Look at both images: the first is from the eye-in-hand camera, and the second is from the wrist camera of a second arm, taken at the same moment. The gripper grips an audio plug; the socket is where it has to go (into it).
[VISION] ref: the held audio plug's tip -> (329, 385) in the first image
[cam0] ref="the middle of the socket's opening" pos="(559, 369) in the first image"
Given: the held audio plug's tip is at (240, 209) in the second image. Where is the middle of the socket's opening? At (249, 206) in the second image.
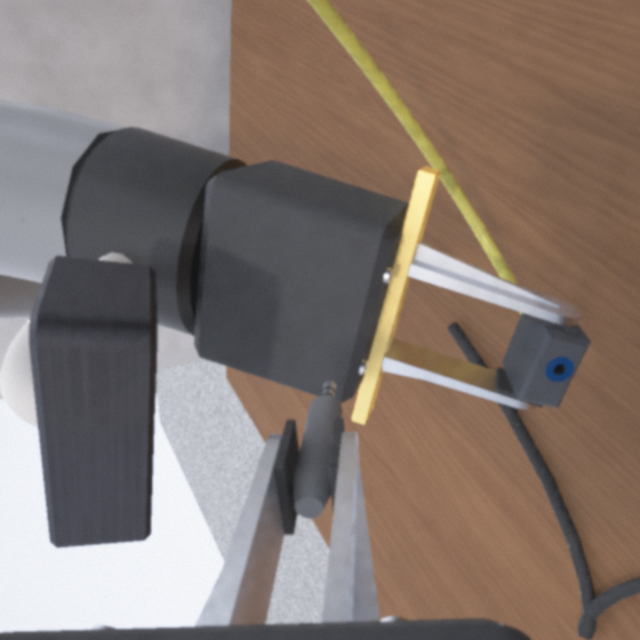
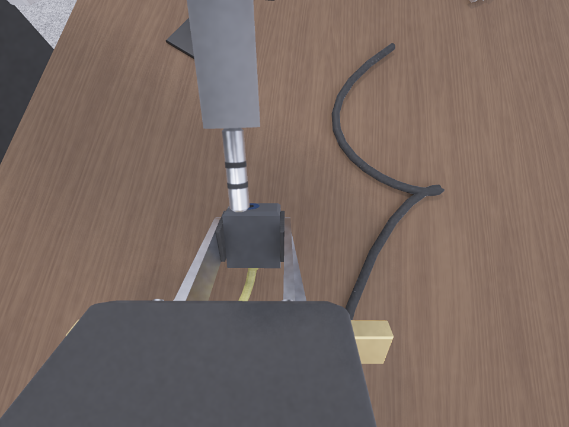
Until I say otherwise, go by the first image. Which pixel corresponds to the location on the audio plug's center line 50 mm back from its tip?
(311, 497)
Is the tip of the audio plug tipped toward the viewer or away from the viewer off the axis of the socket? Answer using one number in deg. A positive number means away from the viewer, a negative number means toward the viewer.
1
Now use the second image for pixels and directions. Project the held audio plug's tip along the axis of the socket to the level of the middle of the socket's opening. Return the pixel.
(247, 321)
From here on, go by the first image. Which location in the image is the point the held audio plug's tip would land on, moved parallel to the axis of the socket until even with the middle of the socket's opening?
(336, 346)
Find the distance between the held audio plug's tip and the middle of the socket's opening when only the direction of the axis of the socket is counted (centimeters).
2.55 cm
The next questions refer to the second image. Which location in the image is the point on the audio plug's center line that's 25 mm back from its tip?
(225, 47)
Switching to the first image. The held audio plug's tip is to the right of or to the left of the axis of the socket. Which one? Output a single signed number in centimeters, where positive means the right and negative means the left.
-7.07
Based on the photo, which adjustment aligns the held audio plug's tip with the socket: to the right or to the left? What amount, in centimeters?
Right, 7.07 cm
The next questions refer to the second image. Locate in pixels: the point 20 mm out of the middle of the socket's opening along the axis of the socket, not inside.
(247, 166)
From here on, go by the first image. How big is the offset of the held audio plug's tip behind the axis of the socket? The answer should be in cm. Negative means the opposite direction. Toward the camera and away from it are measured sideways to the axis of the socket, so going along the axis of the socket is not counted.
-2.76
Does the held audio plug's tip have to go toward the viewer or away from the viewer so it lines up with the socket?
Away
